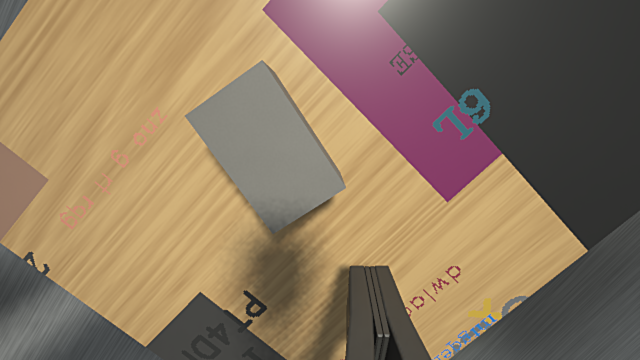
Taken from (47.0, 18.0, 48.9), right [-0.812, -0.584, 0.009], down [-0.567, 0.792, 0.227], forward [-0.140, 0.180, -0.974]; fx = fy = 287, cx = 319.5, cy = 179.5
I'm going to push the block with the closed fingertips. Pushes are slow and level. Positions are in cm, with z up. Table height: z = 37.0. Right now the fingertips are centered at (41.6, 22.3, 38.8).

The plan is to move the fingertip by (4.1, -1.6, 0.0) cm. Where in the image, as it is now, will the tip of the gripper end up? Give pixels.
(305, 196)

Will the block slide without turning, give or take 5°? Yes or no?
Yes

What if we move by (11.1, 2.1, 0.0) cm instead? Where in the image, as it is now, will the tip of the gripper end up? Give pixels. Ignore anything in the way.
(82, 167)

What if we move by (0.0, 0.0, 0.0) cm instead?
(366, 286)
